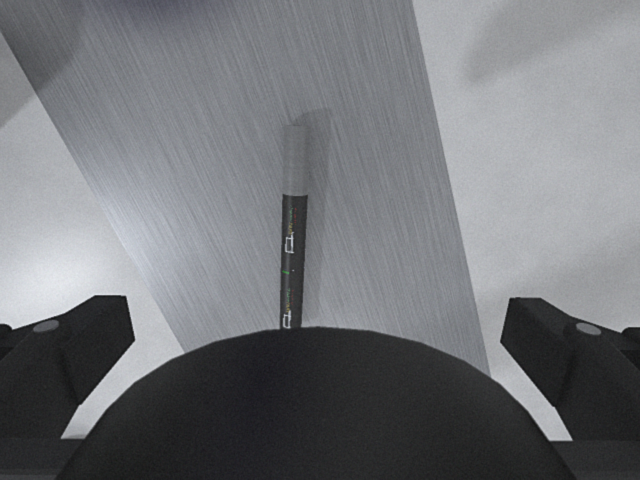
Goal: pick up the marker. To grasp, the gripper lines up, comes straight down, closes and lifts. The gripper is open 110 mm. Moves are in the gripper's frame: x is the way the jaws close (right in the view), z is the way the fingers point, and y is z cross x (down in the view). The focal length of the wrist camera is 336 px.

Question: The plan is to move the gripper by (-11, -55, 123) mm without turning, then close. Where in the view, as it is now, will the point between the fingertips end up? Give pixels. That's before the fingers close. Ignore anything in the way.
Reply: (301, 120)

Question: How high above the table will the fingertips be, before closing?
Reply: 8 mm

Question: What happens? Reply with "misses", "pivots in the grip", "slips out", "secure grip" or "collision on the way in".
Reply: secure grip

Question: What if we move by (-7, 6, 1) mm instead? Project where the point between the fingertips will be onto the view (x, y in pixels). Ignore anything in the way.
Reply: (294, 333)

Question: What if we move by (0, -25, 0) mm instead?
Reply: (318, 238)

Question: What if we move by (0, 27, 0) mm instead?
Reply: (317, 392)
